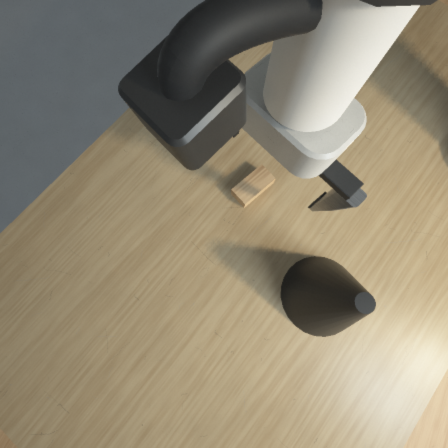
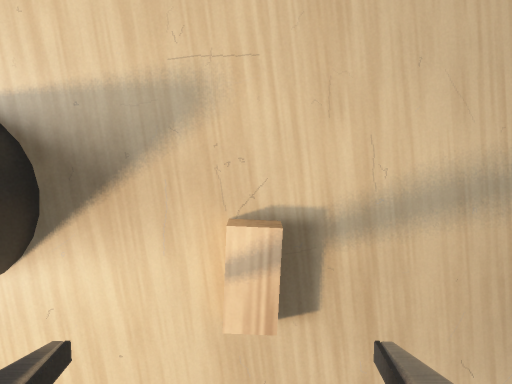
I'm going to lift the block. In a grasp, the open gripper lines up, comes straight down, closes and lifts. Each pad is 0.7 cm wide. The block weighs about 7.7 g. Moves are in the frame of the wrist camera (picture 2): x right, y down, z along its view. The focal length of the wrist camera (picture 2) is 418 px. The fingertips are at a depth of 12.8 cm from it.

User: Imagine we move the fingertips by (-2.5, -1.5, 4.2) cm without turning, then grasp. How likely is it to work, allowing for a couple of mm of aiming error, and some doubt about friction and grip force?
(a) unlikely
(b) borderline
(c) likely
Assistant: b

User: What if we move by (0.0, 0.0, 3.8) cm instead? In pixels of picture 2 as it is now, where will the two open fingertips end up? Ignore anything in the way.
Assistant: (113, 314) and (346, 314)
